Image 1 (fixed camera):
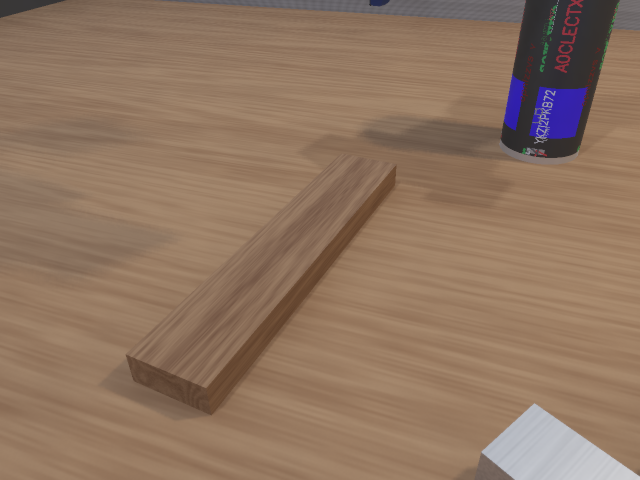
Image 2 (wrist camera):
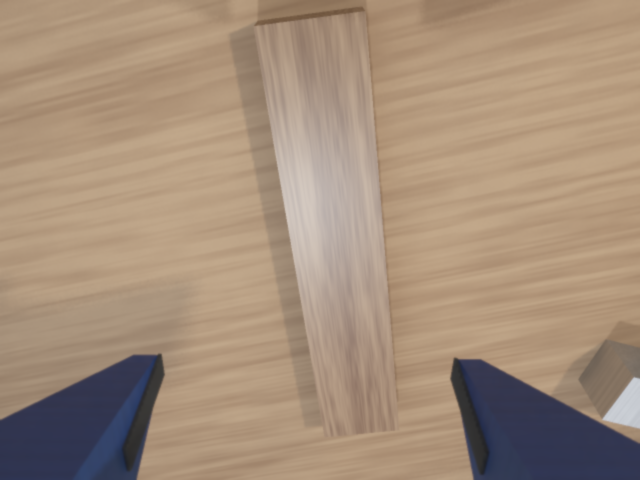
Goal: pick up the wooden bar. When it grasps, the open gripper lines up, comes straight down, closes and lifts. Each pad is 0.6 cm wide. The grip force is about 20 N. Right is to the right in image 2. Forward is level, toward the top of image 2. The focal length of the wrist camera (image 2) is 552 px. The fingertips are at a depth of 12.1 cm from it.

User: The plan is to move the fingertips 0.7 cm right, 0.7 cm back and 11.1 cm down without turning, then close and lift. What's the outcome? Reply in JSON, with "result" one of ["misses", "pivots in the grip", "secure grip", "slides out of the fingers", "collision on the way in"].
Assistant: {"result": "secure grip"}
